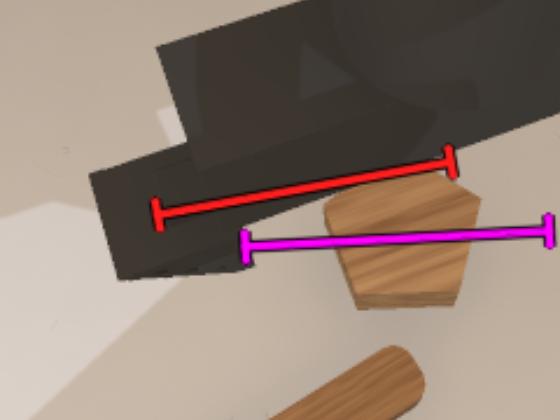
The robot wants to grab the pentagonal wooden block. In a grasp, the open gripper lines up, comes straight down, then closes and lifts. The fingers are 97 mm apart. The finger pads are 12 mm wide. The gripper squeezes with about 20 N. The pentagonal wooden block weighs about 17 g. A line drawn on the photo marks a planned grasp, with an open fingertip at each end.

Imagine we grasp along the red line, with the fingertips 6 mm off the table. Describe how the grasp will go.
A finger catches its edge, and pushes it aside.
